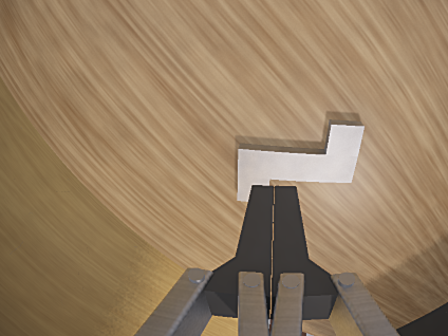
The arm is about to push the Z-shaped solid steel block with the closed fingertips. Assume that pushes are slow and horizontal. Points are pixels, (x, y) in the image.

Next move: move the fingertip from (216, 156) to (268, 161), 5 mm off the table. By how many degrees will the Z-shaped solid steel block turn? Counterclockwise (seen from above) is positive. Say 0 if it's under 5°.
0
